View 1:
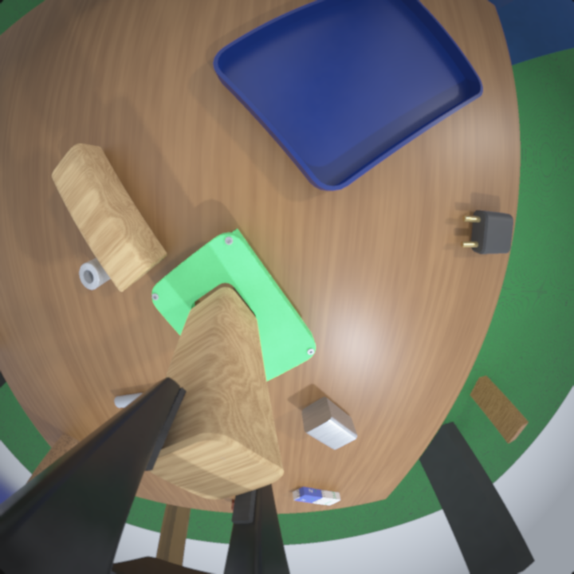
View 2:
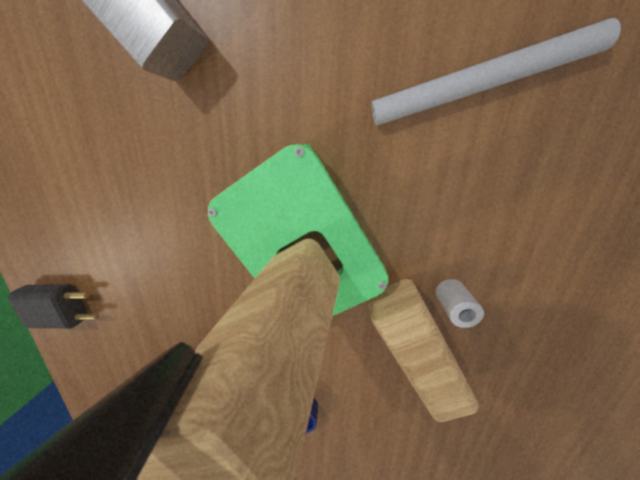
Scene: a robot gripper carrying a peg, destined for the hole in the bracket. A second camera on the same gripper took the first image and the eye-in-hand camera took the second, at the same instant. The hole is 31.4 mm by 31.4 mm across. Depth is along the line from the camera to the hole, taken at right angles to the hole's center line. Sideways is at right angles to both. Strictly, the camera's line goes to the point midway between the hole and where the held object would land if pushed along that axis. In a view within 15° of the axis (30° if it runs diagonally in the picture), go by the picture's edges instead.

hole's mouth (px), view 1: [223, 313]
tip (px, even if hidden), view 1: [223, 319]
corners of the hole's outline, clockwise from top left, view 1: [186, 306], [227, 278], [260, 320], [219, 344]
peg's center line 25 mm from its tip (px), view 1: [220, 343]
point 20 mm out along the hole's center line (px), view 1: [216, 331]
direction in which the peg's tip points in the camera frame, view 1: [-0.18, -0.34, 0.92]
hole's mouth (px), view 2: [309, 262]
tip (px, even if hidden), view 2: [305, 270]
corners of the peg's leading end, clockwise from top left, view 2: [269, 260], [312, 237], [341, 281], [298, 300]
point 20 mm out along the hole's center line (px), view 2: [304, 281]
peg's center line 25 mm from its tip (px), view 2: [291, 297]
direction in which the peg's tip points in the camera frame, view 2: [0.20, -0.37, 0.91]
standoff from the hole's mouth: 7.9 mm
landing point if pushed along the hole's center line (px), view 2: [307, 263]
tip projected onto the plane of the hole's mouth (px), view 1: [225, 312]
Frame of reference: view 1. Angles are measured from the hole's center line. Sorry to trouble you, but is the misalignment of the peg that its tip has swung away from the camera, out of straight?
Yes
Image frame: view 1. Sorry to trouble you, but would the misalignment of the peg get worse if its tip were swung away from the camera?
Yes
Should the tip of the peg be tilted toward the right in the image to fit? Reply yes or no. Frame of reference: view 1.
yes
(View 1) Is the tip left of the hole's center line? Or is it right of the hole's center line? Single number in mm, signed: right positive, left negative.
0.9
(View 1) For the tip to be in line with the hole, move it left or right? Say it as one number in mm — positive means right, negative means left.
-0.9
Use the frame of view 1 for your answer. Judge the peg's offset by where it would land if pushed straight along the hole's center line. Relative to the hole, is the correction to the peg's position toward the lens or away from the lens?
Away from the lens
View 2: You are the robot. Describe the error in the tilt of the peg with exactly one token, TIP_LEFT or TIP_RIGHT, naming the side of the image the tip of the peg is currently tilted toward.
TIP_RIGHT
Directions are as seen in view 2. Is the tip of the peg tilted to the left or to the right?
The tip is tilted to the right.
